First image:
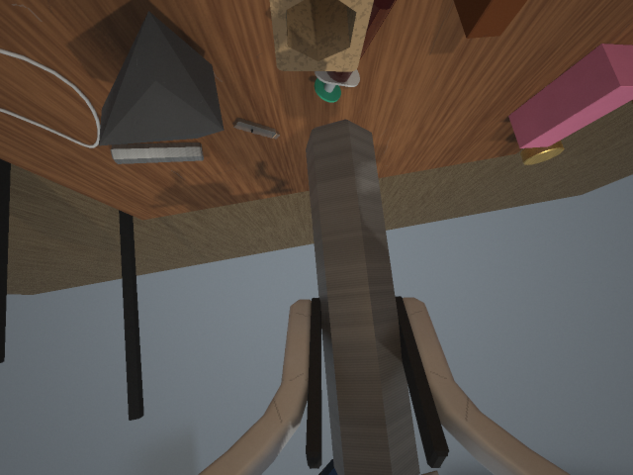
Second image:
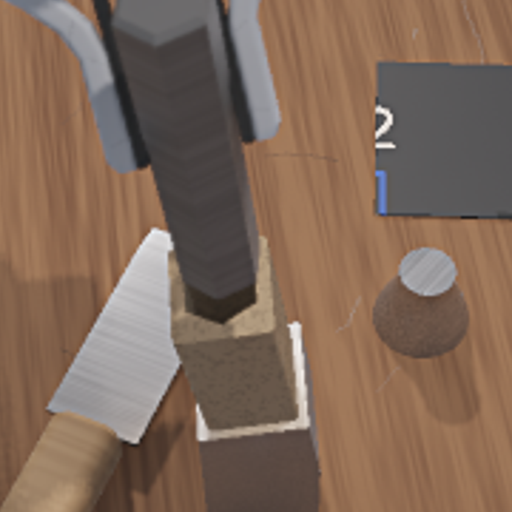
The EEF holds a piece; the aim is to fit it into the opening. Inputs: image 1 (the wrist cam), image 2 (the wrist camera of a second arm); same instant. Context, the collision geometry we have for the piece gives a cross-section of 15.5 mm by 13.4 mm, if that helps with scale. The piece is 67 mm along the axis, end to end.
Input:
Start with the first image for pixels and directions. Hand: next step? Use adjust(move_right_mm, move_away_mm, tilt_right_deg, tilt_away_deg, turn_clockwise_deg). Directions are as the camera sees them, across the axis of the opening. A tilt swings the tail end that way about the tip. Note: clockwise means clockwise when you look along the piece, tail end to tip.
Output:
adjust(-2.3, -8.7, -3, 0, -9)
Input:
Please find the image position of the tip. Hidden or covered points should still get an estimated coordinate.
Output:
(337,137)
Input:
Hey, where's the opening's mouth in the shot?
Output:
(320,30)
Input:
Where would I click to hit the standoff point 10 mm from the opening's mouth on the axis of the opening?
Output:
(322,70)
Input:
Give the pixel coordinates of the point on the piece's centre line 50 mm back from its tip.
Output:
(364,372)
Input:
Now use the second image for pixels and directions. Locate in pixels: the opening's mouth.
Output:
(220,289)
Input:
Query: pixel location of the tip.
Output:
(222,266)
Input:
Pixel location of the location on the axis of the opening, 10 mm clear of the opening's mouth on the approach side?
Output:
(210,260)
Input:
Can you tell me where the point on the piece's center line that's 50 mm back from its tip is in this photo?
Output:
(179,81)
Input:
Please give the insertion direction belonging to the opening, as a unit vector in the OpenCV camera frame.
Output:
[0.14, 0.44, 0.89]
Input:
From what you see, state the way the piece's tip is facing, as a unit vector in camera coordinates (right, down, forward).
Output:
[0.10, 0.44, 0.89]
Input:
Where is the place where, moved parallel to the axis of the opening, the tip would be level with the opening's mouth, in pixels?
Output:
(240,323)
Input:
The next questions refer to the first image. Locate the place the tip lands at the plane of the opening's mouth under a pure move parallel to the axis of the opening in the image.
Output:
(332,62)
